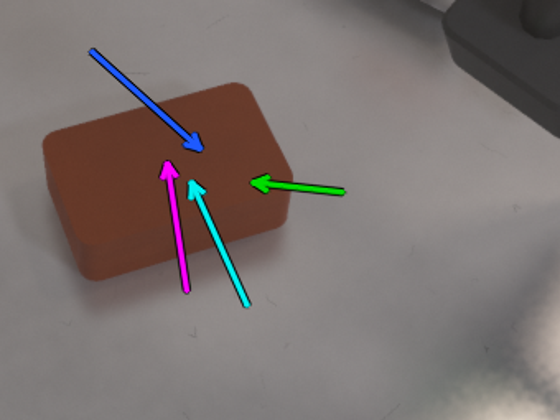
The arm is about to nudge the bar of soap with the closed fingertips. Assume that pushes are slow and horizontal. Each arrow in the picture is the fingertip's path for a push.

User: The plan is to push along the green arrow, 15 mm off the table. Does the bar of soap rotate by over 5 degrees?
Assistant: No.
